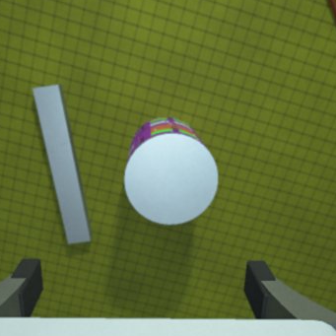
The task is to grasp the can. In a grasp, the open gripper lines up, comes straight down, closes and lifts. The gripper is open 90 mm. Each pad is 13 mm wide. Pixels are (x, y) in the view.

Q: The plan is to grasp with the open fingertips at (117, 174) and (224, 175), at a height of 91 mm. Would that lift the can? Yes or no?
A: Yes
